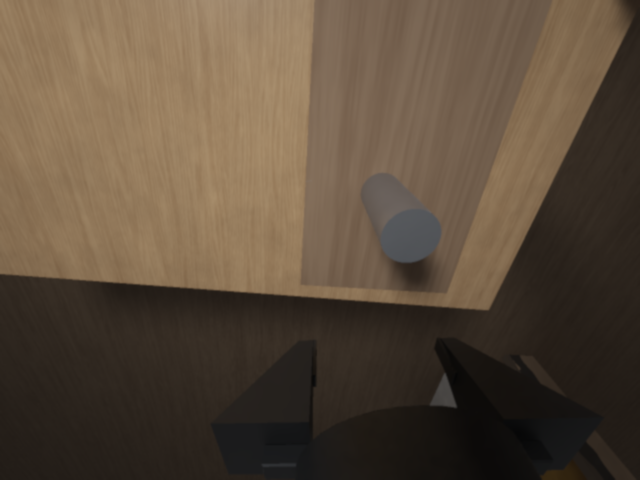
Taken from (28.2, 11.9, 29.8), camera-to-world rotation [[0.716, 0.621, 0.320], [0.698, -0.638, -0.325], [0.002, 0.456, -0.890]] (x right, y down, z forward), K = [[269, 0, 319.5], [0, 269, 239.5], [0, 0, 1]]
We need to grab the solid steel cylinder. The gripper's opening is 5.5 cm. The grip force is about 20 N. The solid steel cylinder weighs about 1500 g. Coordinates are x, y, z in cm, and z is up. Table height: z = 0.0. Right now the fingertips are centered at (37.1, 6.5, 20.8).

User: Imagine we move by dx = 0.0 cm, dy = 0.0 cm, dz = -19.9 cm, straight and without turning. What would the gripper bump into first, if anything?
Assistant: The solid steel cylinder

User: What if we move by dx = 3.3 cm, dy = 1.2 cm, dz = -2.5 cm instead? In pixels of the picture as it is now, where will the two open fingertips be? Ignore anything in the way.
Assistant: (372, 327) and (469, 326)

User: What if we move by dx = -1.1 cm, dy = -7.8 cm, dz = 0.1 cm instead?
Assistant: (201, 409) and (303, 408)
